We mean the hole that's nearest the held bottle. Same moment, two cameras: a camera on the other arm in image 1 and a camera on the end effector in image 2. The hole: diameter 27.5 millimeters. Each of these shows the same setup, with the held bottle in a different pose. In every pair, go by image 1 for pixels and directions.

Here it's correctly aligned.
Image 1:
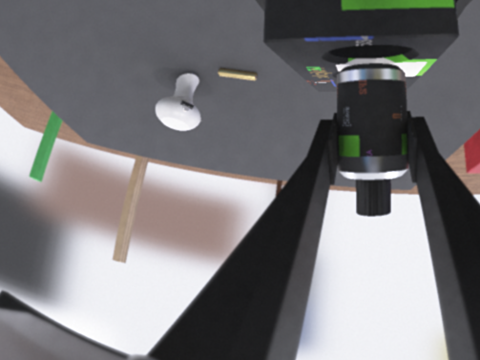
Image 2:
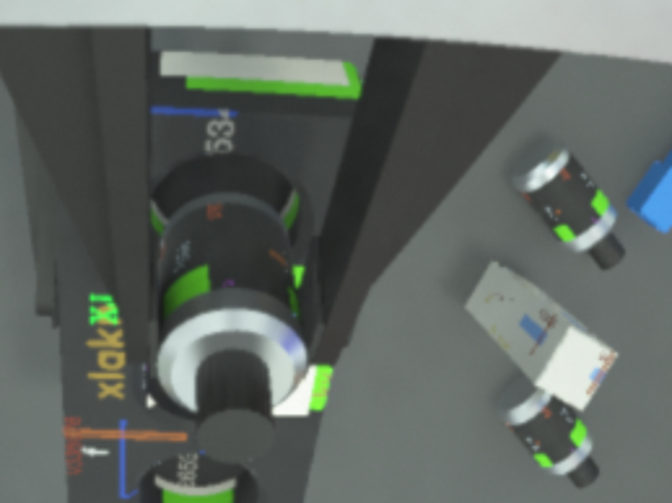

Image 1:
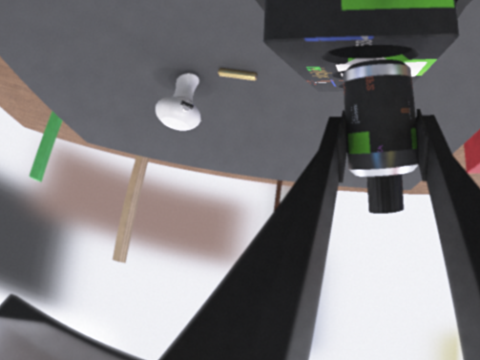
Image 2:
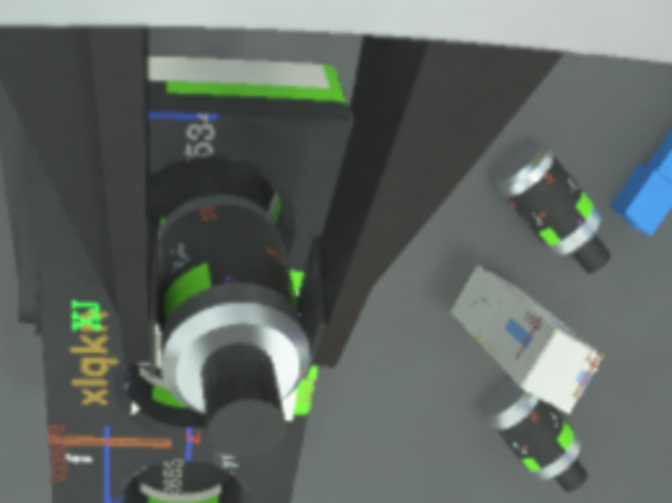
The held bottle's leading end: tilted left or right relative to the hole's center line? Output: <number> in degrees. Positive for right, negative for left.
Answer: -3
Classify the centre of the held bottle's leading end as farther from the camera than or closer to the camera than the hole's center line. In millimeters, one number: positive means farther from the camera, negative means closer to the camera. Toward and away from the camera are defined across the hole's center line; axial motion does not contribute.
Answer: 0.5
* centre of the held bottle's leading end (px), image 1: (376, 66)
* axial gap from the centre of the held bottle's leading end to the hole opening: 3.1 mm

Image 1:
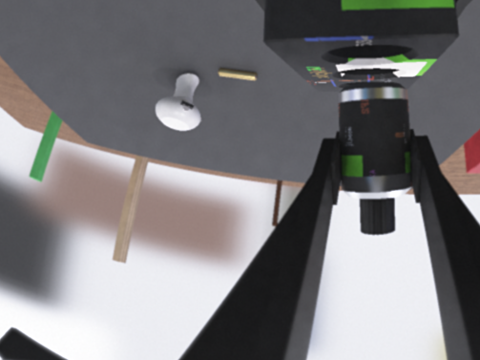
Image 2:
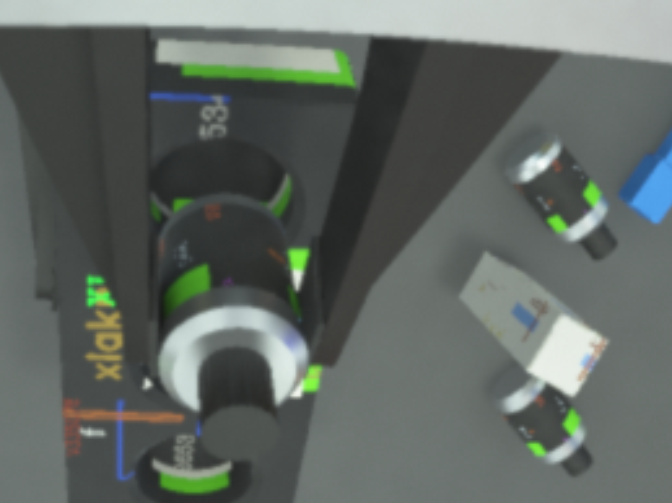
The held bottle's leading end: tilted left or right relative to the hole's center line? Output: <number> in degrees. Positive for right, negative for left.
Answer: -1
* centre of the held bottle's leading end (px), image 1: (372, 86)
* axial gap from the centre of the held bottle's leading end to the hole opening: 9.7 mm

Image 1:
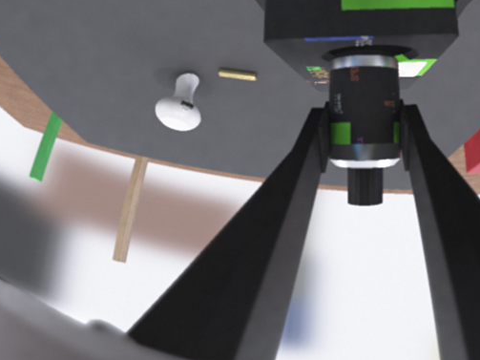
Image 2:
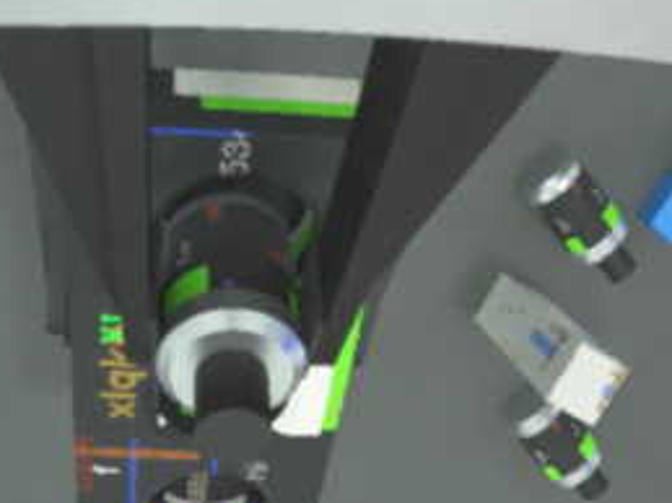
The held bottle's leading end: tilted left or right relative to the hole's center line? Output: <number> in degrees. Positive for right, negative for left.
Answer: 1
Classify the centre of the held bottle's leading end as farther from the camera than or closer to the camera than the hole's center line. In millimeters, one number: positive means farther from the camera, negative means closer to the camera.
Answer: -1.7
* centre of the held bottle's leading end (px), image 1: (363, 56)
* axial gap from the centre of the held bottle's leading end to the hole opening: 0.2 mm
